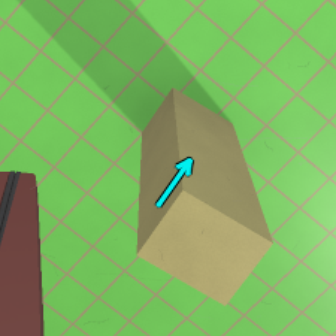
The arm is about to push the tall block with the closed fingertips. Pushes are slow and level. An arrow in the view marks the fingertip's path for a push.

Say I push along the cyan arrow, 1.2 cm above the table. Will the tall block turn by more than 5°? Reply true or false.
true
